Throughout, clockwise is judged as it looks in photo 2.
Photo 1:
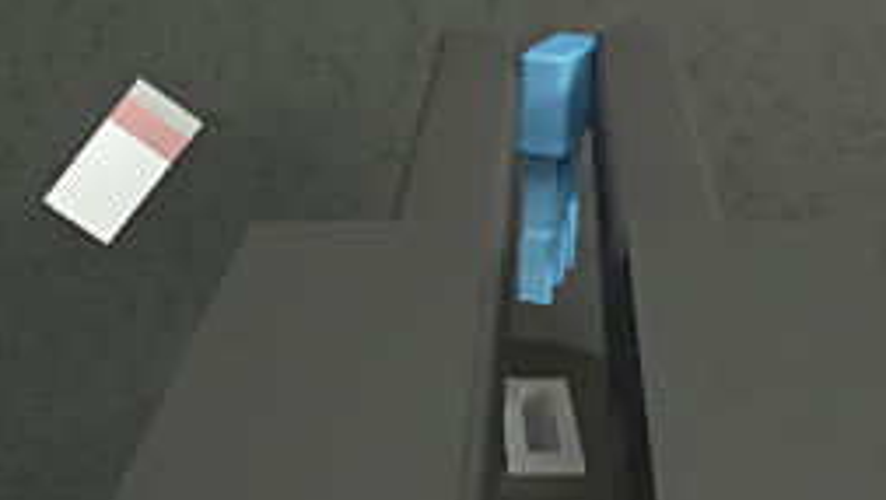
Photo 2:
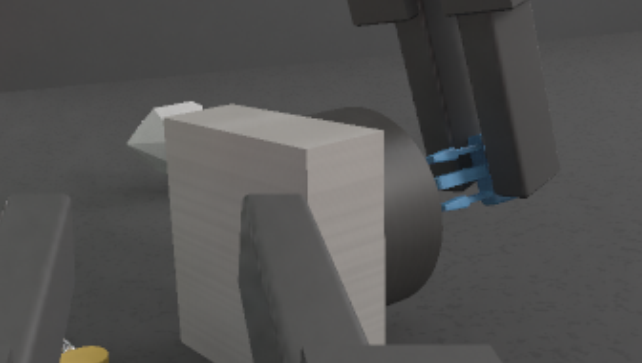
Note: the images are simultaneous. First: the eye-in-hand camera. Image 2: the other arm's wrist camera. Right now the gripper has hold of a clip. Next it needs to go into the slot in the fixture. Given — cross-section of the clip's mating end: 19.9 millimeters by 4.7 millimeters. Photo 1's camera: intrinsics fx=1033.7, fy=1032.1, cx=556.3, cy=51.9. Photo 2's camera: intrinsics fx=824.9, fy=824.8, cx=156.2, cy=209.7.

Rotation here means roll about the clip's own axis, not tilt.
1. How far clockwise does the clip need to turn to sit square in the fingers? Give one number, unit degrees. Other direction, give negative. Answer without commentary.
13.0
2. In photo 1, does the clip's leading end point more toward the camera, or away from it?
away
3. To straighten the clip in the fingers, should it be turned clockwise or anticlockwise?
clockwise
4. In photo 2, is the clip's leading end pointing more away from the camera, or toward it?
toward
